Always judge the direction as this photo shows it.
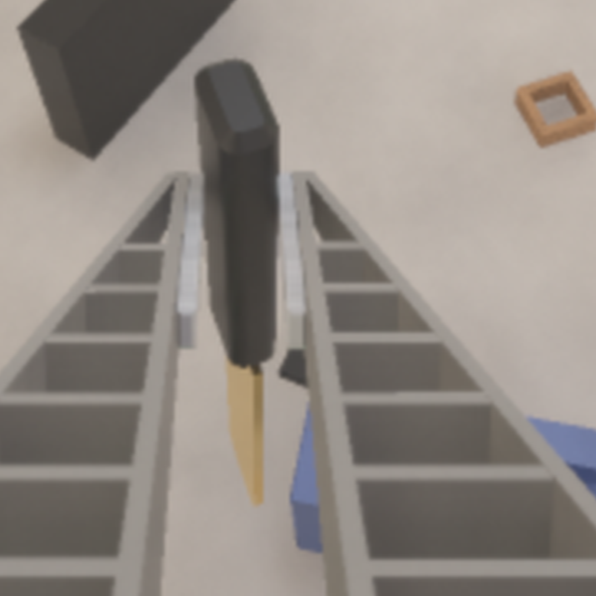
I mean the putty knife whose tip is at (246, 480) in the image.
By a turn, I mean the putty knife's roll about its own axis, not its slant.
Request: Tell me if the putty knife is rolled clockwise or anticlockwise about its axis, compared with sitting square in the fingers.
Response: anticlockwise
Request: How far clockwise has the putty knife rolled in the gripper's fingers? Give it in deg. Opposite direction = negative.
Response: -18.0
